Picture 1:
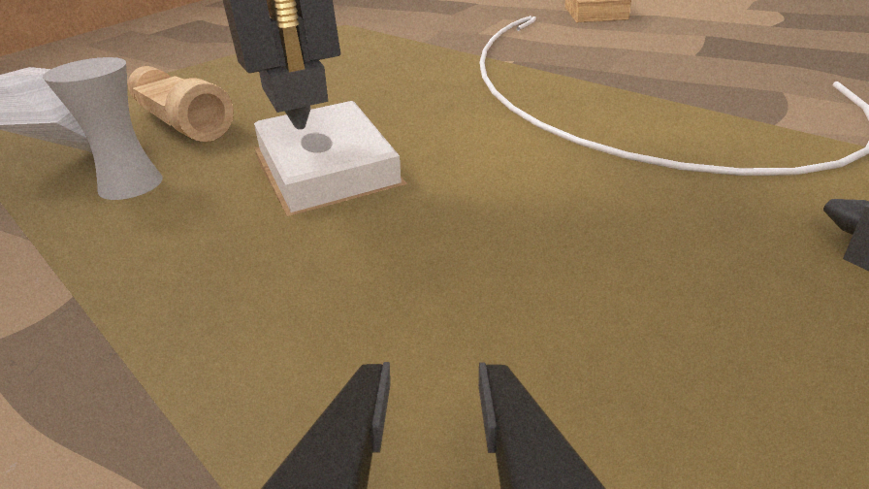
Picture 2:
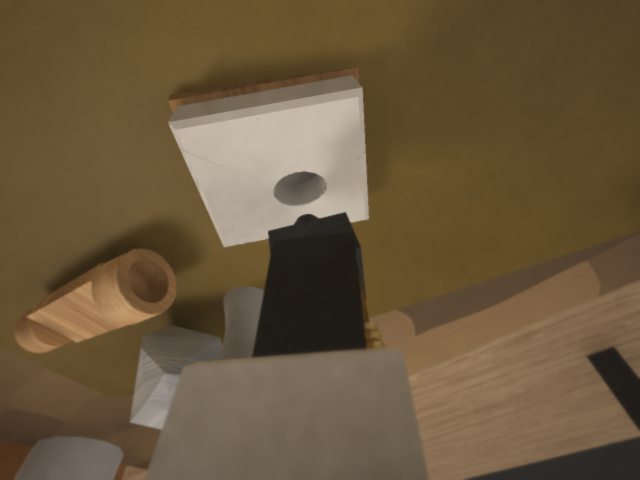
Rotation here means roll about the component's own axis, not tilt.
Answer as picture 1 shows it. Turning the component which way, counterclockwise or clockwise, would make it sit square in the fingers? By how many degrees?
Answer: 0 degrees
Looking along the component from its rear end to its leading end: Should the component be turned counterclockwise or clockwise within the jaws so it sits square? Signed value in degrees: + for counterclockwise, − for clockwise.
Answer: 0
